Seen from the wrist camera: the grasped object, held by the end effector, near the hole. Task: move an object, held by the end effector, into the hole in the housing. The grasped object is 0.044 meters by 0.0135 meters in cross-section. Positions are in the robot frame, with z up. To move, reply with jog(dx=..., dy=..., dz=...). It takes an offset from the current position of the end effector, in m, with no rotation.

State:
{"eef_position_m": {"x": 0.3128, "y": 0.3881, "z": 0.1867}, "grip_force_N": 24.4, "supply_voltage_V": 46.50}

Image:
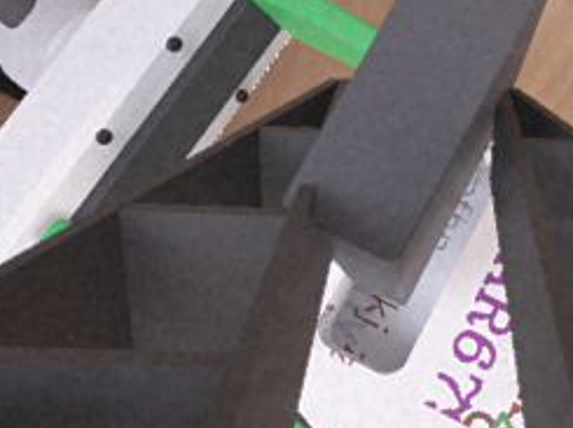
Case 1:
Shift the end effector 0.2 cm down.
jog(dx=0.0000, dy=0.0000, dz=-0.0020)
